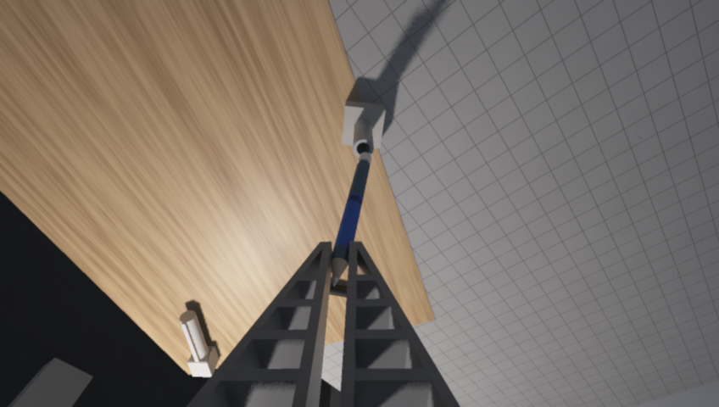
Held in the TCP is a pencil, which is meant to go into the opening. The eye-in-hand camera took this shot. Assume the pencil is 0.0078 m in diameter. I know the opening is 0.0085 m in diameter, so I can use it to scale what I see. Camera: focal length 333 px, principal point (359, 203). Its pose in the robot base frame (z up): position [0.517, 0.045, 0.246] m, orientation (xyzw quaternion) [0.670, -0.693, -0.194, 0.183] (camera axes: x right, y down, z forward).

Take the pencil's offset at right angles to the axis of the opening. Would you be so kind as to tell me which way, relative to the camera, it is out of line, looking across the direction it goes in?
Away from the camera

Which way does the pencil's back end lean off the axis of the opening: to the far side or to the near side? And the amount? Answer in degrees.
far side, 4°

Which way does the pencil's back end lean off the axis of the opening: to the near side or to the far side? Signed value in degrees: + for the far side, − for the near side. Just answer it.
4

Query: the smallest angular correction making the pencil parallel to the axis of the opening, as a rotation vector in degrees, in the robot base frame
[7, 4, 0]

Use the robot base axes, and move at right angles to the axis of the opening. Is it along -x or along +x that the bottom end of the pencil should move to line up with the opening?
+x

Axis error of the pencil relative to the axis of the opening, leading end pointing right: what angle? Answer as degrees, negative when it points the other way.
7

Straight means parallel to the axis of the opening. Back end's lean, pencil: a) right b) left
b

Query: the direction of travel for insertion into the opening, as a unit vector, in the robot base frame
[0.00, 0.00, -1.00]

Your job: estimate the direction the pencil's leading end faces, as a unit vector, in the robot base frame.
[0.06, -0.12, -0.99]

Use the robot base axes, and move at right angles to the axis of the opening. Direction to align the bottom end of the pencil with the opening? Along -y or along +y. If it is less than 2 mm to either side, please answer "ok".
ok
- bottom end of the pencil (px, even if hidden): (365, 157)
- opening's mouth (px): (363, 148)
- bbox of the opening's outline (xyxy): [356, 142, 370, 155]
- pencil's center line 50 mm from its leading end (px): (354, 203)
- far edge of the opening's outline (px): (363, 155)
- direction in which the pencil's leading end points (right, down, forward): [0.13, -0.57, 0.81]
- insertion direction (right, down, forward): [0.01, -0.51, 0.86]
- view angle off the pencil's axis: 28°
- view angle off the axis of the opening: 22°
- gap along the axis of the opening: 3.2 mm
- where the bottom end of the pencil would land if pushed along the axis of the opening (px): (365, 155)
